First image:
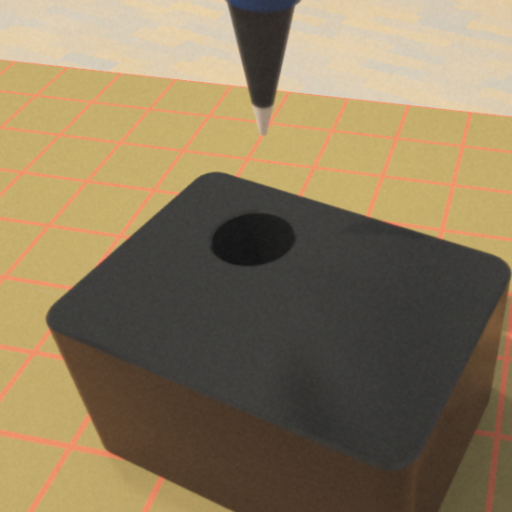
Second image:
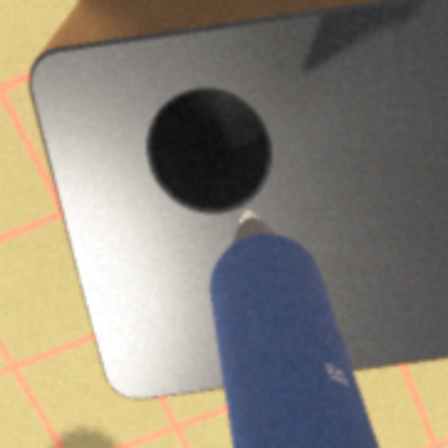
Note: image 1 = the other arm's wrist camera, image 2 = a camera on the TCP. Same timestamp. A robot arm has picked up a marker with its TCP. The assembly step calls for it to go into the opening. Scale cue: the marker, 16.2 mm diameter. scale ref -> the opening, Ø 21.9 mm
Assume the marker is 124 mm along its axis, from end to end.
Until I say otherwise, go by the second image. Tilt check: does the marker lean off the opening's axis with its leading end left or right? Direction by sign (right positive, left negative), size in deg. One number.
-7
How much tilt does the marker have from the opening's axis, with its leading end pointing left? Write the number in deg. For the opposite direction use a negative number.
7
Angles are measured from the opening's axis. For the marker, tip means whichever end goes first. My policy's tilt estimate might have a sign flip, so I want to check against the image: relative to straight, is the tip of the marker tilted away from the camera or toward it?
The tip is tilted away from the camera.
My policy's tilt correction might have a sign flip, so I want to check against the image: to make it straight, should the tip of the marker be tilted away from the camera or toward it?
The tip should be tilted toward the camera.
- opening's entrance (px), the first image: (253, 236)
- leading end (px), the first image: (263, 133)
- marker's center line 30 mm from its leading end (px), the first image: (261, 6)
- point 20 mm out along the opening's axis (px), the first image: (243, 173)
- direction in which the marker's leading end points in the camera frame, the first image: [-0.11, 0.68, 0.73]
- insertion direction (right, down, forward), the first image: [0.00, 0.72, 0.69]
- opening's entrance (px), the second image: (209, 152)
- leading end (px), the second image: (248, 215)
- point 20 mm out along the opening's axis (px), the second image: (201, 186)
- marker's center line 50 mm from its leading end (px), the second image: (277, 334)
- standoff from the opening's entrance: 34.5 mm
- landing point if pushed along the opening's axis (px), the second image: (256, 154)
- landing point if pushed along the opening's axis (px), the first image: (277, 249)
